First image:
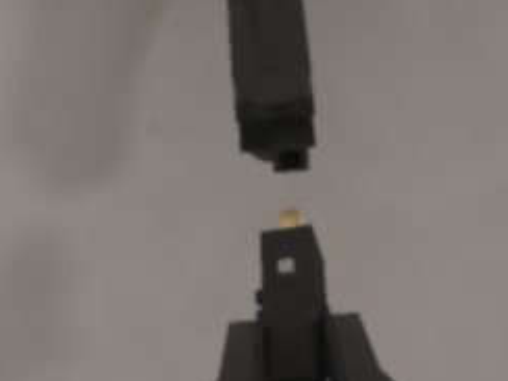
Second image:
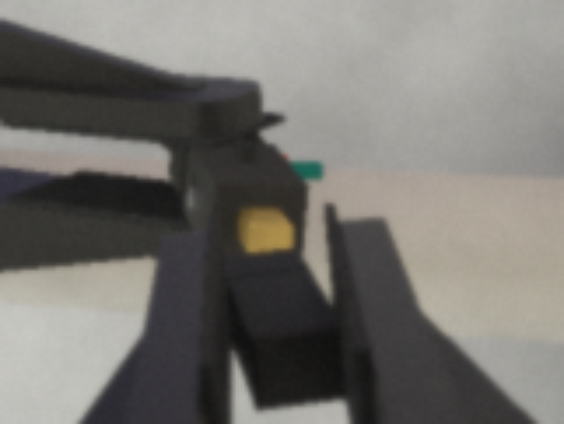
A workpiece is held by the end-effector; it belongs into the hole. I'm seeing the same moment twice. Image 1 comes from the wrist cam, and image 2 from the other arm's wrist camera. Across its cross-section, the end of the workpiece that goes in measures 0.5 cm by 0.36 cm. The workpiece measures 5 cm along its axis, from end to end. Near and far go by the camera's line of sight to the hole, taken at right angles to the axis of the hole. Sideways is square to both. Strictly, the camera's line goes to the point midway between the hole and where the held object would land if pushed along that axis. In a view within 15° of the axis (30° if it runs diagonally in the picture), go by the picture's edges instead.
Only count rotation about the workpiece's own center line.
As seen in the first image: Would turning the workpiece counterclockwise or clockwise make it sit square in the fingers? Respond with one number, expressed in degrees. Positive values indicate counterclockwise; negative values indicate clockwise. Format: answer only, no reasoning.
-10
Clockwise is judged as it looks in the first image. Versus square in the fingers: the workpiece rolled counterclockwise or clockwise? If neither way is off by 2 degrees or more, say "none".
counterclockwise
